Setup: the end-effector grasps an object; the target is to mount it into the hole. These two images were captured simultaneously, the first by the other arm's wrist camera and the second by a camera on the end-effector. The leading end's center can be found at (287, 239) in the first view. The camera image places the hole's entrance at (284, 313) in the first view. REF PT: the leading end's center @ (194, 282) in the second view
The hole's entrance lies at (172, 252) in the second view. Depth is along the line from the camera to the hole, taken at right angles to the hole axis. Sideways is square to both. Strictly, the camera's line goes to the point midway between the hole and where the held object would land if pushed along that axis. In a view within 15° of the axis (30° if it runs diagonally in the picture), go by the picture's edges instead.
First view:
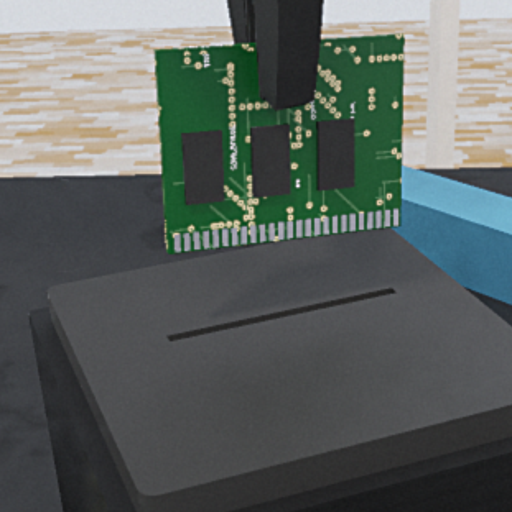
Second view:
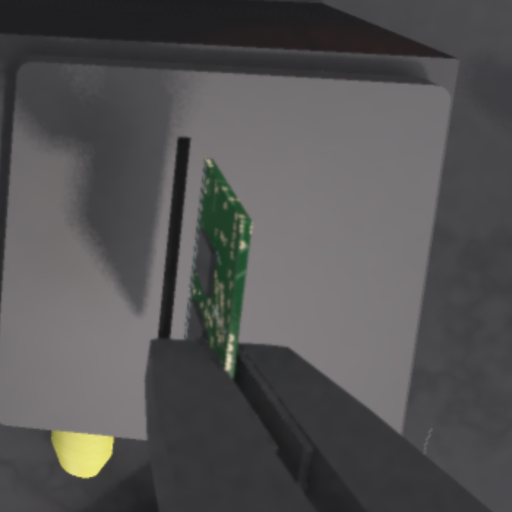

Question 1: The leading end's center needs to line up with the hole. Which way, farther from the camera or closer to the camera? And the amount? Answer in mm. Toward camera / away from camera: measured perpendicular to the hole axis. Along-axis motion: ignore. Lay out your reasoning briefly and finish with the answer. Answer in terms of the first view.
The first view: leading end at (287, 239), hole at (284, 313)
The second view: leading end at (194, 282), hole at (172, 252)
Let g be the gap along the axis, d the offset away from the first view's camera, and s the offset to the right in the first view
s ≈ 1.1 mm
In the first view it looks 15.5 mm out along the axis: 0.88 g + 0.47 d = 15.5
In the second view it looks 6.8 mm out along the axis: 0.45 g - 0.71 d - 0.54 s = 6.8
Solving: g = 17.3 mm, d = 0.6 mm
=> closer, 0.6 mm

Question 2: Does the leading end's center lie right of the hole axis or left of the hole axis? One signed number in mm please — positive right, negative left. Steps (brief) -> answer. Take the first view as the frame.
Leading end at (287, 239), hole at (284, 313)
Gap along the axis ≈ 17.3 mm
Pushed straight in, it lands at (290, 312)
Its miss has a component of 5.3 px right
Scale that way ≈ 4.63 px/mm
Offset = 5.3 / 4.63 = 1.1 mm
=> 1.1

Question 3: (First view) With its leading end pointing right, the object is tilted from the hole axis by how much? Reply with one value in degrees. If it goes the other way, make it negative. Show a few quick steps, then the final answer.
Leading end at (287, 239)
20 mm back along its center line: (285, 143)
If it were straight, that would be at (283, 147)
The difference has a component of 1.9 px right
At about 5.0 px/mm, that's 1.9 / 5.0 = 0.4 mm
Its back end leans asin(0.4 / 20) = 1° that way, so its leading end points left
=> -1

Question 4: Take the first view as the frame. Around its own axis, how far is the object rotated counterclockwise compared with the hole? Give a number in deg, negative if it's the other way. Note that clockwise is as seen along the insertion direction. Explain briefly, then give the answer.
Across its leading end, its midline runs from (170, 253) to (396, 226)
Matched to the hole, that would run from (171, 254) to (395, 225)
So it's rolled about 1° clockwise
=> -1

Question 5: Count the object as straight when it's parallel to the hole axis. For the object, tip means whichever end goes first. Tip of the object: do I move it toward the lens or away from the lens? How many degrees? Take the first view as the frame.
Away from the lens, 8°

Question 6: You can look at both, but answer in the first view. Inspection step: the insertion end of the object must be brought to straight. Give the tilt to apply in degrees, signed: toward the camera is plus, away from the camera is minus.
-8°
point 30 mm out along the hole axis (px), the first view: (279, 182)
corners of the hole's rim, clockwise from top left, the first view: (166, 335), (391, 287), (397, 292), (169, 341)
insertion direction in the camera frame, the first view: [0.04, 0.86, 0.51]
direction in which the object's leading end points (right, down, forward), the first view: [0.02, 0.92, 0.38]
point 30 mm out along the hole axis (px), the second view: (211, 319)
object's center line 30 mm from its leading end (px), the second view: (218, 349)
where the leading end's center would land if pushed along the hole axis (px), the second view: (173, 246)
